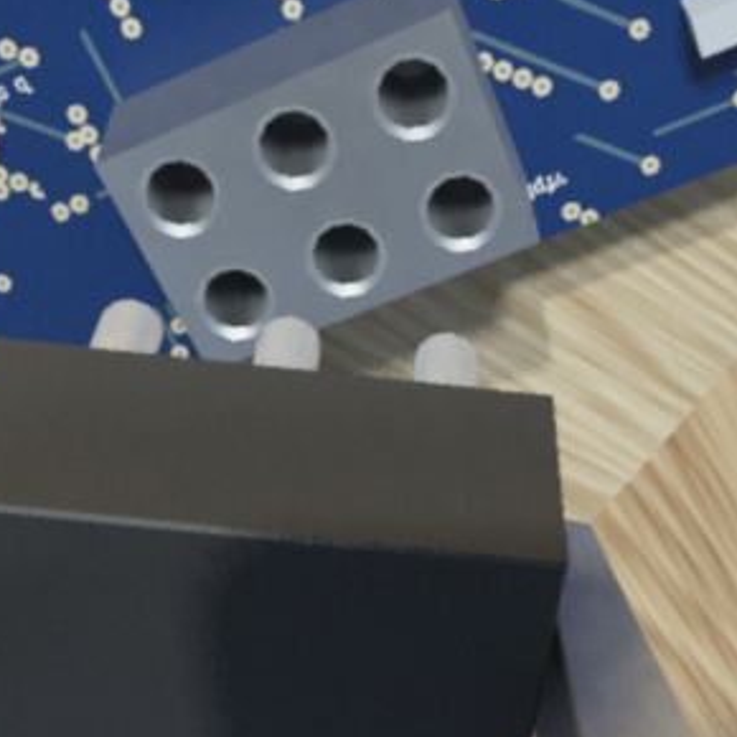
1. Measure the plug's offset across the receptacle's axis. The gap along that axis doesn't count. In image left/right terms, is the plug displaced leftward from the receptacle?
Yes
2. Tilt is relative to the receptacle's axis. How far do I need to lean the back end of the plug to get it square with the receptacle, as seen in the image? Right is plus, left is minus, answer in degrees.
3°
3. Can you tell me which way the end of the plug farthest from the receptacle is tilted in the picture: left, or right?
Left
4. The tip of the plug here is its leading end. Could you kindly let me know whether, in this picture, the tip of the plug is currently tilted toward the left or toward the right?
The tip is tilted toward the right.
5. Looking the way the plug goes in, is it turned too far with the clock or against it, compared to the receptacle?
With it
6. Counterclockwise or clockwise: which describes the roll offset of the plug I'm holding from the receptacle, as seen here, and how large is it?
Clockwise, 28°.
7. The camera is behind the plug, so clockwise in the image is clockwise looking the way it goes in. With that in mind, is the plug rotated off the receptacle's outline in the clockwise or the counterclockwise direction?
It's rotated off in the clockwise direction.
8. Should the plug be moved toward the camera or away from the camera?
toward the camera
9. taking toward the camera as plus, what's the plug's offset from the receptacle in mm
-2 mm
